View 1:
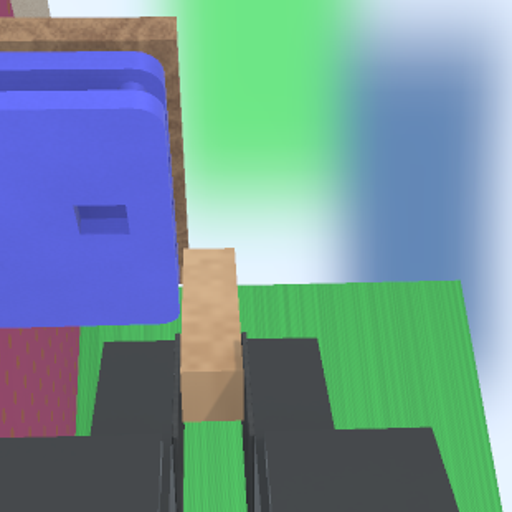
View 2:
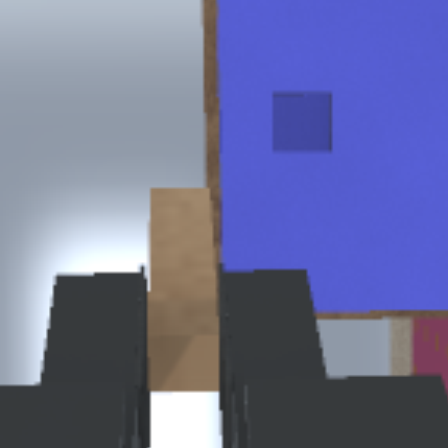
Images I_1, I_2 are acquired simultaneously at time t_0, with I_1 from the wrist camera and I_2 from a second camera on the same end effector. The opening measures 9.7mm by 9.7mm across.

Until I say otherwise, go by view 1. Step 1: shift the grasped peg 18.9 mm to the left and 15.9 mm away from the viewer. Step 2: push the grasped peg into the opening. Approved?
No. Tilt the grasped peg's back end 2.3 deg to the right and 30.1 deg away from the viewer, pivoting on its tip. Then make that move, and slide it straight in.
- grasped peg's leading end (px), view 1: [209, 271]
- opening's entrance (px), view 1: [102, 220]
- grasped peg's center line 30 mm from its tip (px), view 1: [211, 372]
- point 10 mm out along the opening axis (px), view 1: [101, 265]
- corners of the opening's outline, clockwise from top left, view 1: [73, 205], [125, 205], [130, 234], [80, 235]
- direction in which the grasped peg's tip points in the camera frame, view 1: [-0.06, -0.59, 0.81]
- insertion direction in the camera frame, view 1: [-0.05, -0.91, 0.40]
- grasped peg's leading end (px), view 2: [180, 214]
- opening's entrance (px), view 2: [302, 122]
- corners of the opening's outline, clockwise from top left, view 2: [272, 92], [331, 91], [331, 151], [272, 152]
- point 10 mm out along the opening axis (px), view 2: [308, 116]
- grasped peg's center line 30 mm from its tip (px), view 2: [183, 335]
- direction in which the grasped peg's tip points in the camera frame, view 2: [-0.06, -0.59, 0.81]
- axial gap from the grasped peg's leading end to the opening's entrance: 20.6 mm
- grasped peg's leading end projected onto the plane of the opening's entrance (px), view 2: [181, 215]
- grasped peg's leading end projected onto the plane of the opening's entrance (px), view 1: [206, 170]
